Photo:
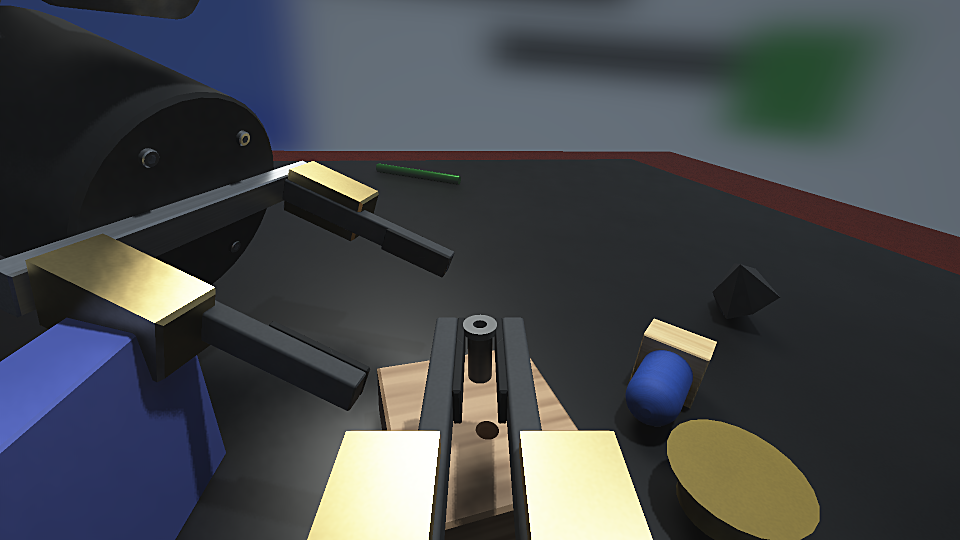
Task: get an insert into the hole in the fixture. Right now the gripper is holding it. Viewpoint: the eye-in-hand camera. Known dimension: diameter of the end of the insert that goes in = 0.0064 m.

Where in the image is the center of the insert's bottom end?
[479, 375]
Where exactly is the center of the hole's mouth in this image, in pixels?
[487, 430]
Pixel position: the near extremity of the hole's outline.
[486, 439]
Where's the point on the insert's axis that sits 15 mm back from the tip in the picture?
[479, 329]
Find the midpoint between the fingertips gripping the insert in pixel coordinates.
[480, 331]
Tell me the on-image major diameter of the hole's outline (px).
23 px
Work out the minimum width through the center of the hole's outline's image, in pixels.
18 px
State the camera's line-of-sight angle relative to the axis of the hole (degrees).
42 degrees
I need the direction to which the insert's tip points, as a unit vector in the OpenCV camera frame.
[0.00, 0.89, 0.46]
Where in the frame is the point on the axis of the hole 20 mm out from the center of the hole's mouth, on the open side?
[493, 375]
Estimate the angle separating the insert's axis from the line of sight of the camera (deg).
49 degrees
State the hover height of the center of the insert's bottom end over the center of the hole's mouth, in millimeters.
18.0 mm
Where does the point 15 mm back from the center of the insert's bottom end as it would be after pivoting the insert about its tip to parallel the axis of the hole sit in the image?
[484, 329]
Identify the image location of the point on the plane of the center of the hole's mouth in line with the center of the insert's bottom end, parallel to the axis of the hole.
[475, 423]
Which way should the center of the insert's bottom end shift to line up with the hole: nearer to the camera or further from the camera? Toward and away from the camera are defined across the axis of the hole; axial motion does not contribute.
nearer
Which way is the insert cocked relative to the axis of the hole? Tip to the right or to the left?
right
